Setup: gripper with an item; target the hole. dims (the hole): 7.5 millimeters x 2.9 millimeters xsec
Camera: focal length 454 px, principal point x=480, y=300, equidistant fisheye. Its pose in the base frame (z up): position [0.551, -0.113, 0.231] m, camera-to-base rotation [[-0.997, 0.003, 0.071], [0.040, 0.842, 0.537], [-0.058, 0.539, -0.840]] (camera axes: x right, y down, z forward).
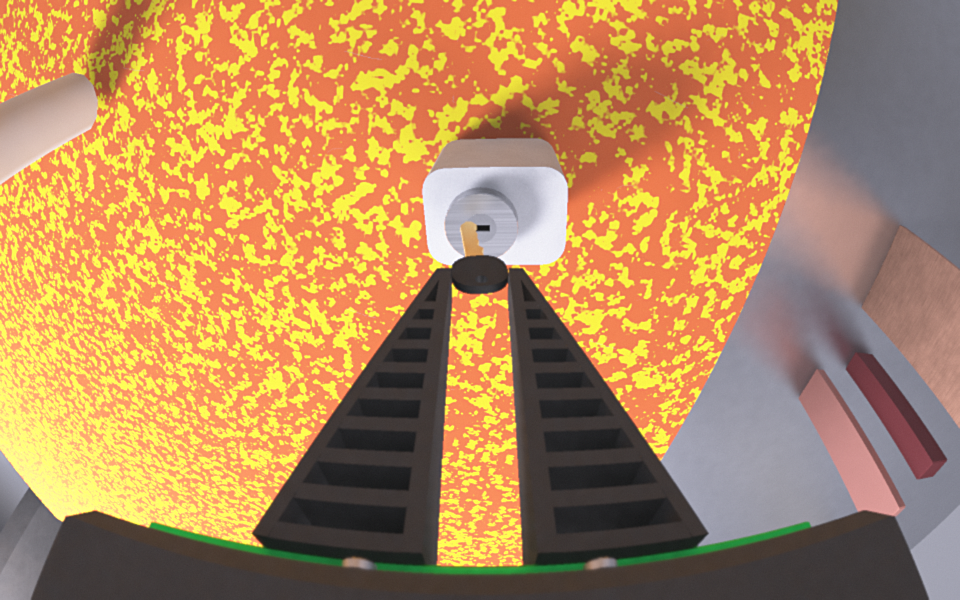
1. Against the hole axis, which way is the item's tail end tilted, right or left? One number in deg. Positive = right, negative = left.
10.8

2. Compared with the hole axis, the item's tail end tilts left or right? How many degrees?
10.8° right

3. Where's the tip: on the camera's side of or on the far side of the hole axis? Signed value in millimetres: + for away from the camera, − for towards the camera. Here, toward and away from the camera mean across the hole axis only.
-4

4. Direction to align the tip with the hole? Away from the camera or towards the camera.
away

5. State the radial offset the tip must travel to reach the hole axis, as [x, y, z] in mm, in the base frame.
[-4.2, 4.9, 0.0]

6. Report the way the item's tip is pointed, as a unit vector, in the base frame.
[0.18, -0.08, -0.98]

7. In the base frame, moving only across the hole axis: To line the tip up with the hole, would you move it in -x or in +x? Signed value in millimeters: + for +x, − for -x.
-4

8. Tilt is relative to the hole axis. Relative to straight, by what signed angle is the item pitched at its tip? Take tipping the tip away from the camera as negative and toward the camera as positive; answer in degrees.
+2.4°

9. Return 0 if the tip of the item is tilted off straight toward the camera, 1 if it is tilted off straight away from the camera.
0
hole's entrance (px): x=480, y=228
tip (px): x=468, y=224
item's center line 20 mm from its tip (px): x=474, y=249
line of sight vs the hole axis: 23.8°
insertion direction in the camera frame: [0.06, -0.54, 0.84]
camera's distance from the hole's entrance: 18.5 cm
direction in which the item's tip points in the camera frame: [-0.12, -0.59, 0.80]
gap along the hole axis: 7 mm
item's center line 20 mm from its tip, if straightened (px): x=463, y=246
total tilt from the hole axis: 11.1°
